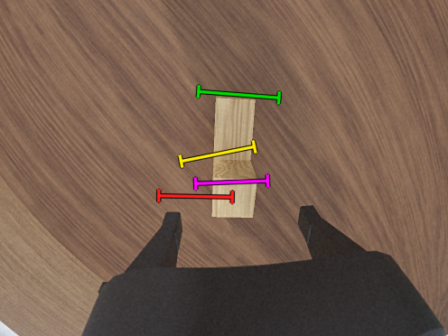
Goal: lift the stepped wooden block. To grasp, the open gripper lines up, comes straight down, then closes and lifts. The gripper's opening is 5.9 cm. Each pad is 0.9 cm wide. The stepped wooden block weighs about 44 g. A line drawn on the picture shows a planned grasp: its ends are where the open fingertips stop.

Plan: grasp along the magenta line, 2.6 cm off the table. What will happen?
It's held firmly, and lifts cleanly.
